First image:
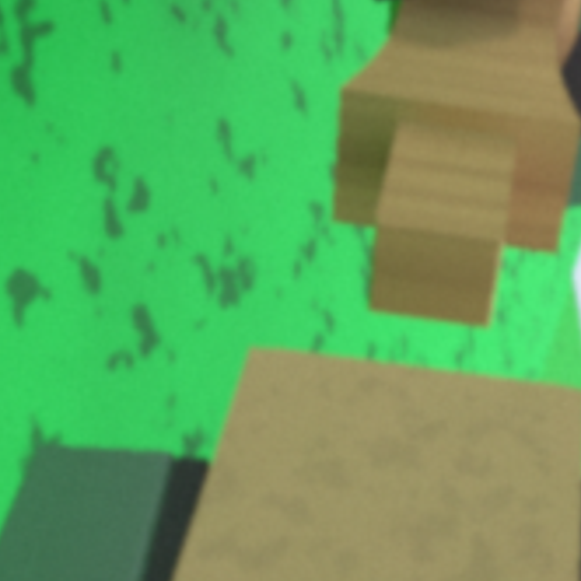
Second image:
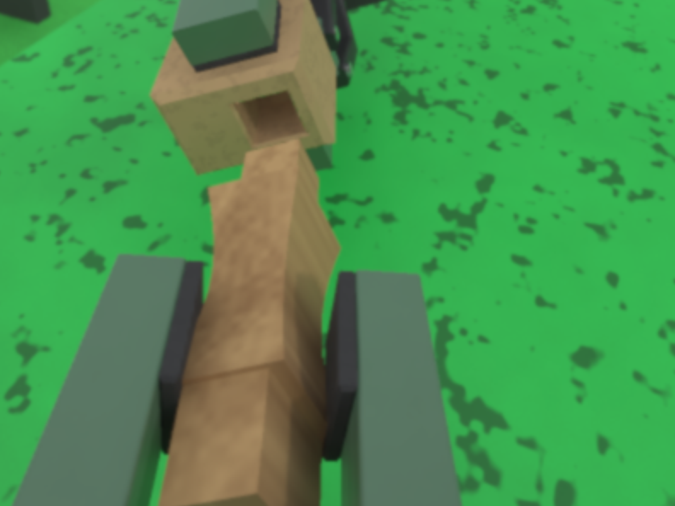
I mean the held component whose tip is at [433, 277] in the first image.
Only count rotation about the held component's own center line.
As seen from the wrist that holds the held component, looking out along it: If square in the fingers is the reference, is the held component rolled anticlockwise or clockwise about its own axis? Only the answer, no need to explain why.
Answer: Anticlockwise
